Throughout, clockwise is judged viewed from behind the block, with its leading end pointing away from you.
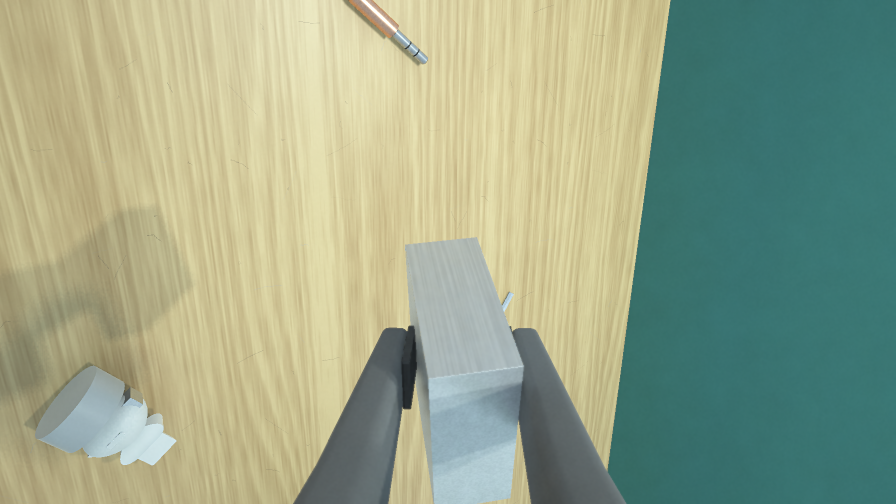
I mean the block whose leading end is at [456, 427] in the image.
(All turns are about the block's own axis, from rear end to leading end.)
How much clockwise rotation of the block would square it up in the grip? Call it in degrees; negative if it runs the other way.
+10

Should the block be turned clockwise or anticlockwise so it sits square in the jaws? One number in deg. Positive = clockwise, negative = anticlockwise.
+10
